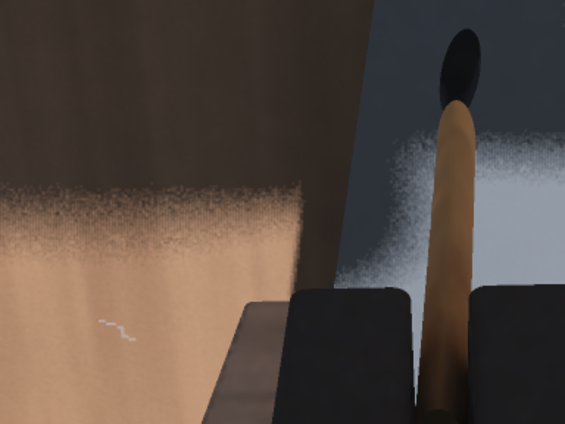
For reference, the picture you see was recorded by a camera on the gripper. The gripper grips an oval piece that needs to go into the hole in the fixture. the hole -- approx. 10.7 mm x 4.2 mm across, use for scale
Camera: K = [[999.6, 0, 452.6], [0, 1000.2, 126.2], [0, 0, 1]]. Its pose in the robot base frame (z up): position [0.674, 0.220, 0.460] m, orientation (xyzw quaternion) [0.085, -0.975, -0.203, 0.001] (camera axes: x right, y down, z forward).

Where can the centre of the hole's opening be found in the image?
(460, 75)

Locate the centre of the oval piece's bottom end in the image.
(456, 145)

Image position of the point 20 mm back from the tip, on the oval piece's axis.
(447, 305)

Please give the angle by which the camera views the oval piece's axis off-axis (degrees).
37

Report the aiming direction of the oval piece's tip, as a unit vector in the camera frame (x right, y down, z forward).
[0.04, -0.59, 0.81]

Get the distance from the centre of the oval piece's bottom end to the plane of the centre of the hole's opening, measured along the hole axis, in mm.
19

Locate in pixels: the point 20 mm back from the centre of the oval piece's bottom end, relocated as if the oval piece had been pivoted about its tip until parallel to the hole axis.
(448, 258)

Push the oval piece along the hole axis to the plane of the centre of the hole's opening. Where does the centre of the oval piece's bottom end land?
(461, 74)

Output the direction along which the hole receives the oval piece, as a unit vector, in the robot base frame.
[0.00, 0.00, -1.00]

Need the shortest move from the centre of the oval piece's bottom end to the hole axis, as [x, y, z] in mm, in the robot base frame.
[0.1, 0.1, 0.0]

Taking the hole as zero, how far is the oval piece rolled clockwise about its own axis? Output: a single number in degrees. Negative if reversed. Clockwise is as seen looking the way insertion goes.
-9

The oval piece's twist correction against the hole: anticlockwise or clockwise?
The twist correction is clockwise.

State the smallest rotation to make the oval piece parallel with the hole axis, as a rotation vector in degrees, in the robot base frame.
[13, 2, 0]

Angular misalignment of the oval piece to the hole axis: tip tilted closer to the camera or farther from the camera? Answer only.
closer
